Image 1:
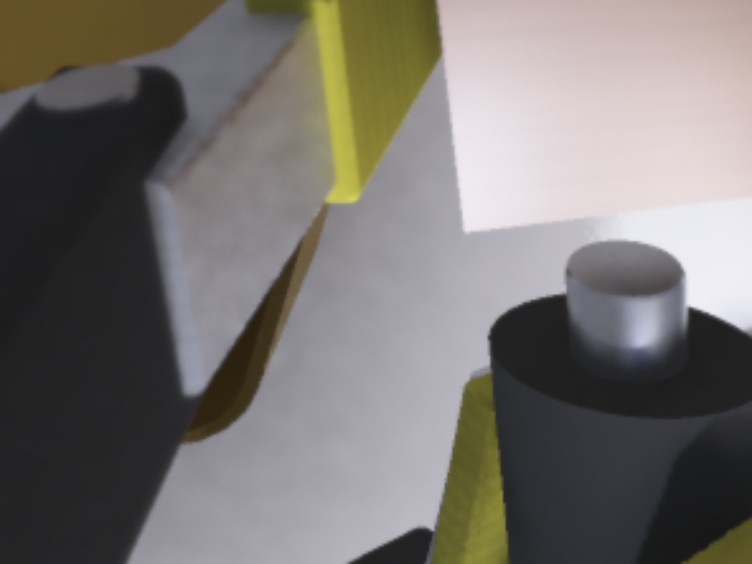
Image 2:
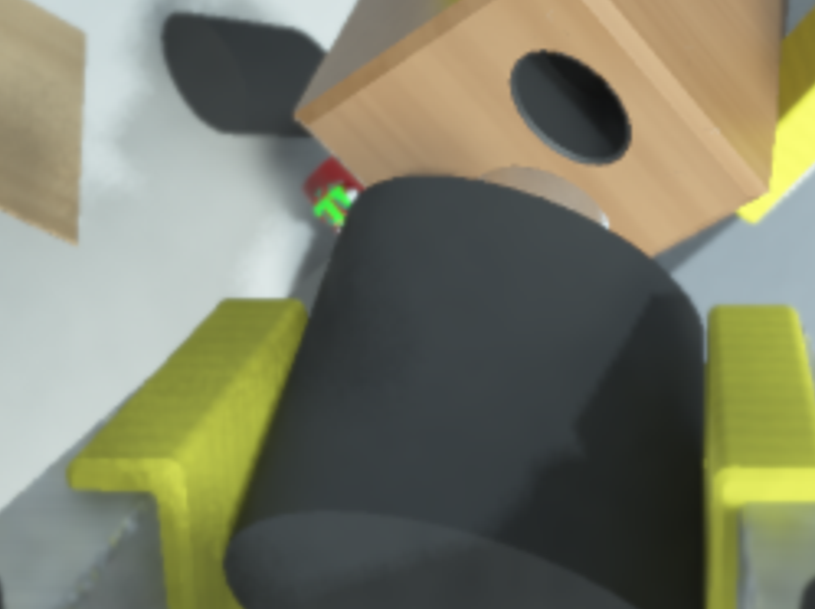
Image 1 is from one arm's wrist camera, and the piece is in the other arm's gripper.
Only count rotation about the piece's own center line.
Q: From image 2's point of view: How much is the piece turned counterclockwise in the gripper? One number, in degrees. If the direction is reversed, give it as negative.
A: -28

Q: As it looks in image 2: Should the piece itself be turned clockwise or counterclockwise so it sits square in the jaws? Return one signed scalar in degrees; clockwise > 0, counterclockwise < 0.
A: -28

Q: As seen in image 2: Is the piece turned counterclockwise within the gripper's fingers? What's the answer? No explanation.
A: No

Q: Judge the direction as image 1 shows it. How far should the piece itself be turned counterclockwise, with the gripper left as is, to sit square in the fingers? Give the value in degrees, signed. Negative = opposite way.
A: -28
